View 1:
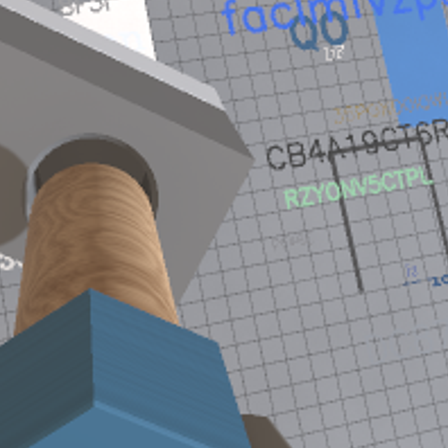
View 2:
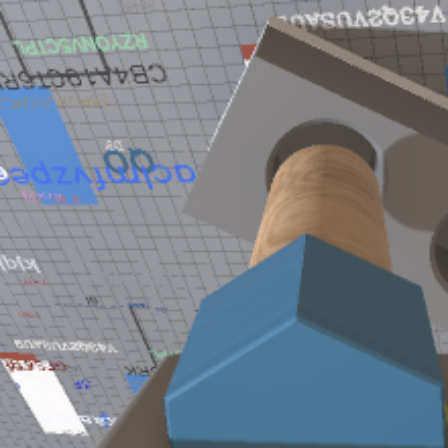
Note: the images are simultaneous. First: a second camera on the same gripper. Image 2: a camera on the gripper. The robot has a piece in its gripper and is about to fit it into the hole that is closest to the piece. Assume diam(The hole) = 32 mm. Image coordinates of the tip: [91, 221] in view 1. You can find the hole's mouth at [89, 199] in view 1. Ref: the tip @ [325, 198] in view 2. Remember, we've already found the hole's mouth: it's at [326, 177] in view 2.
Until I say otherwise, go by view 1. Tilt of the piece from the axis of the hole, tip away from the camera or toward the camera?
toward
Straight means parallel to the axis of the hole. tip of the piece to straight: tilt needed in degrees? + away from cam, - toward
+2°
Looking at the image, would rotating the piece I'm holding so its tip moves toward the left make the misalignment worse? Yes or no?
Yes
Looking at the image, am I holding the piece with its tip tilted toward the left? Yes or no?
Yes
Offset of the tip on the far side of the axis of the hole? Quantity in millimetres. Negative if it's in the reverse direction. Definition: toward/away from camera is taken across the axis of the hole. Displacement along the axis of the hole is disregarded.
0.1
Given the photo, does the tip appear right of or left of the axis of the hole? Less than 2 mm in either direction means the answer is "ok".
ok
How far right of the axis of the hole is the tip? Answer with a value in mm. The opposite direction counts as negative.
0.6
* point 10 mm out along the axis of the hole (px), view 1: [89, 212]
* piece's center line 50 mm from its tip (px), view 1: [96, 321]
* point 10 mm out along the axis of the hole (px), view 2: [327, 189]
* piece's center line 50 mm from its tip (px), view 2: [320, 277]
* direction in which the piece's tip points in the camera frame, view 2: [0.04, -0.17, 0.98]
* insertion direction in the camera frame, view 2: [0.00, -0.20, 0.98]
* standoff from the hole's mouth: 16.8 mm
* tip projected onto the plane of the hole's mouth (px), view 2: [324, 177]
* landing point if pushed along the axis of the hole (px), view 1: [92, 200]
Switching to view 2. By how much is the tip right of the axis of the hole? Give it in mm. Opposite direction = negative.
-0.6
